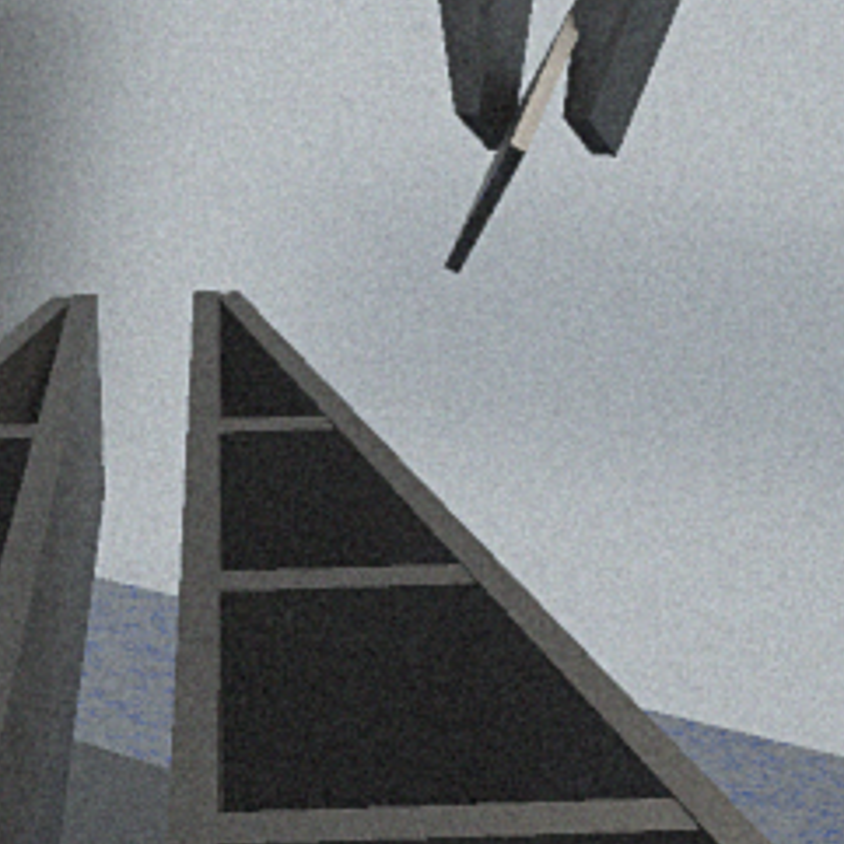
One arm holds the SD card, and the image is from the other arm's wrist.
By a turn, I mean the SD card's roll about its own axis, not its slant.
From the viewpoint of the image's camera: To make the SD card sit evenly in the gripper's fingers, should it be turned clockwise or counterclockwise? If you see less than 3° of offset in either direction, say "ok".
Counterclockwise
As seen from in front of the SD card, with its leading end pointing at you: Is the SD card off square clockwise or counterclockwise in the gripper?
Clockwise
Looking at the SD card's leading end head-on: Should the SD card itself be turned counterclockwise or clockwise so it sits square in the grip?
Counterclockwise
